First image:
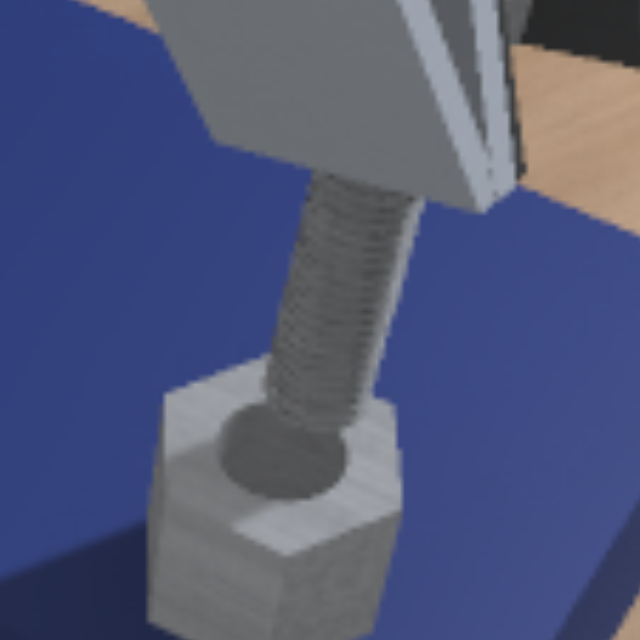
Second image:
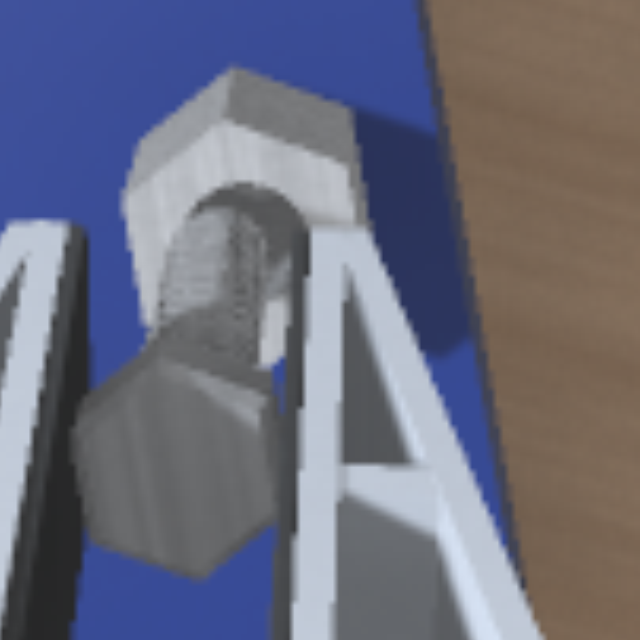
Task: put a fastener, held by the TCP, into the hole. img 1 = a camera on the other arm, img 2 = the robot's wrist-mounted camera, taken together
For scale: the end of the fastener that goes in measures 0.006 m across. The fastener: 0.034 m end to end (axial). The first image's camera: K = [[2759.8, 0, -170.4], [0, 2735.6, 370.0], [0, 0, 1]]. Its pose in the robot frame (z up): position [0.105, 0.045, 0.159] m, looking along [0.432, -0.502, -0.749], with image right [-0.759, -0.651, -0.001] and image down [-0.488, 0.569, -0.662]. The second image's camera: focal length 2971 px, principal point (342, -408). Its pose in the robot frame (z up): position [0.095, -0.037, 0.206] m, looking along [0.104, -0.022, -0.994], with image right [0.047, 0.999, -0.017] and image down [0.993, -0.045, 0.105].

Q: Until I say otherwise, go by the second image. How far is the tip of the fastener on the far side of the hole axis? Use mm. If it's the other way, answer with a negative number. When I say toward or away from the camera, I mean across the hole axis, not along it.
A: -0.5

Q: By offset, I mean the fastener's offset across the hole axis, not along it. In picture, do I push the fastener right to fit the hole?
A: Yes

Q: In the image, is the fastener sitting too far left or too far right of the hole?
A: Left

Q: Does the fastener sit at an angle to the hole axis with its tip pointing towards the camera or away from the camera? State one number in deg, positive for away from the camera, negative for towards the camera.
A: 2
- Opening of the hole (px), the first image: (281, 450)
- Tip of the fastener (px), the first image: (315, 395)
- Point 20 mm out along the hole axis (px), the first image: (328, 204)
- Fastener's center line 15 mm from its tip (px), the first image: (361, 213)
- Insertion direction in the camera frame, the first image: [0.00, 0.66, 0.75]
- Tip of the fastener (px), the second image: (219, 257)
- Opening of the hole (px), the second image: (245, 244)
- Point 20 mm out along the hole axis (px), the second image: (225, 369)
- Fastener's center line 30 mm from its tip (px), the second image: (184, 442)
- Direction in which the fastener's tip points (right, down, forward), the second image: [0.01, -0.07, 1.00]
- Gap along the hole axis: 4.4 mm
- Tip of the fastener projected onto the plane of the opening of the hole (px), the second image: (224, 232)
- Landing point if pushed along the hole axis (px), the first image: (305, 445)
